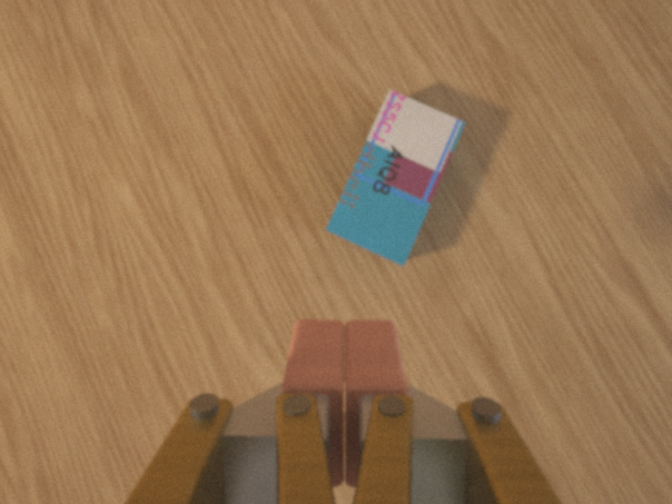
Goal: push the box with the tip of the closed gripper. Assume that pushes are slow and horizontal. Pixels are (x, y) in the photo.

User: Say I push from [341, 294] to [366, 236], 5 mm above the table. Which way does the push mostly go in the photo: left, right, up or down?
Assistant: up

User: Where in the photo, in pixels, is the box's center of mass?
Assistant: [393, 178]

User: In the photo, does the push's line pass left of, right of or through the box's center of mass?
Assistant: Through it

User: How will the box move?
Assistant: It slides along with almost no turn.
